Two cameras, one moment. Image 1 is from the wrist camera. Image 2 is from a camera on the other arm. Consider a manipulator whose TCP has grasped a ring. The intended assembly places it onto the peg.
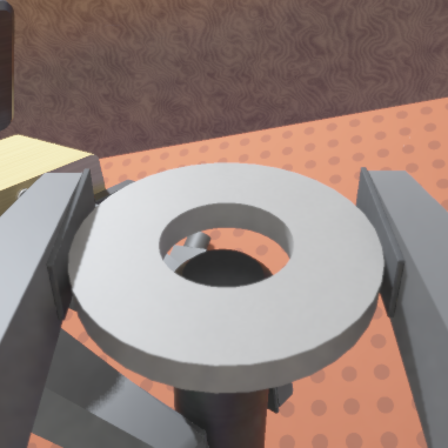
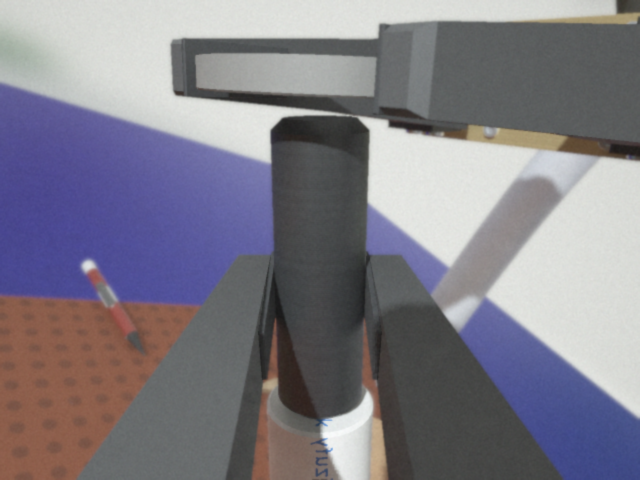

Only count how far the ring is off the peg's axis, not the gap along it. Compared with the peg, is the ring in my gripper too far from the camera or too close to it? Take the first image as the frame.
It's too close to the camera.

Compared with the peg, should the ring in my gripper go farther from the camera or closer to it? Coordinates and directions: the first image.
It should go farther from the camera.

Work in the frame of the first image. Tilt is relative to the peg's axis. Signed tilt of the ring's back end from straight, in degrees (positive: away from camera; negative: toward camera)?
-2°

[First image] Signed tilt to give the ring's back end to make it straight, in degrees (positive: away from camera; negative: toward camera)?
+2°
